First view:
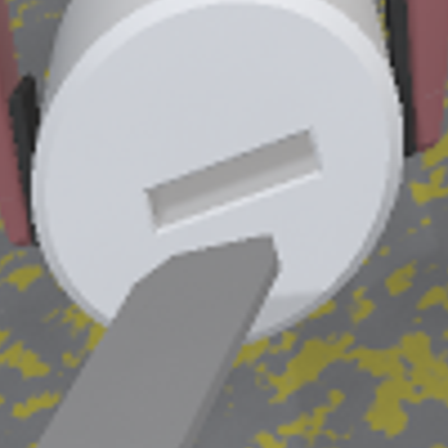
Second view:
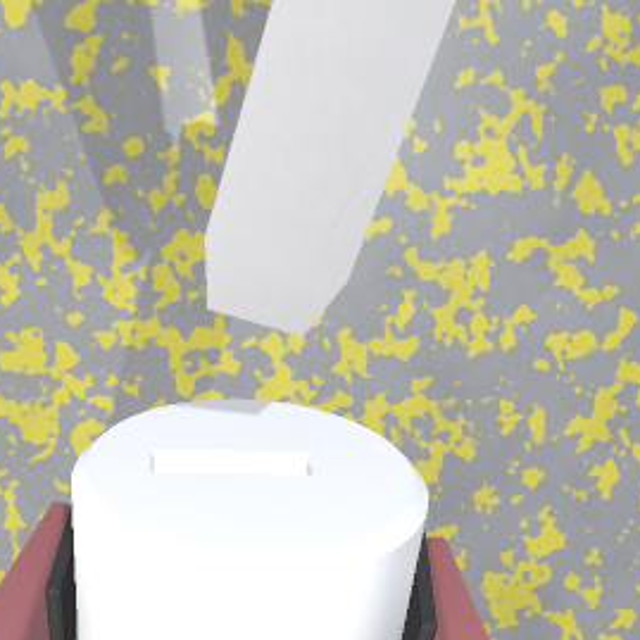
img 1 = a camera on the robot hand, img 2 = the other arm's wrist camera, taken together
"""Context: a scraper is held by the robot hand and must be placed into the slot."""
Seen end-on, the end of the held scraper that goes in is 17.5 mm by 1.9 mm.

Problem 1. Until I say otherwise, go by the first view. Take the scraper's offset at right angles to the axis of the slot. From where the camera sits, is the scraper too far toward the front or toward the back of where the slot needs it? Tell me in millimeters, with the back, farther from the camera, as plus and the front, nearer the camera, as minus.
+1 mm

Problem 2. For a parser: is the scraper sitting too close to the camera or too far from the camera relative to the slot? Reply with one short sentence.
It is too far from the camera.

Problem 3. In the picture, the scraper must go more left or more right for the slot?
More right

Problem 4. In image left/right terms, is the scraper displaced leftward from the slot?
Yes

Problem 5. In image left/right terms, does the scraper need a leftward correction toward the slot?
No

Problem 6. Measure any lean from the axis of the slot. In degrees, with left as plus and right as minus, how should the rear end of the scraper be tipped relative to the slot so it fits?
-14°

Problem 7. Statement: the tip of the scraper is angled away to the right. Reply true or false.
true

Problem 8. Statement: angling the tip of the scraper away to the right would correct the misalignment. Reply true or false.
false
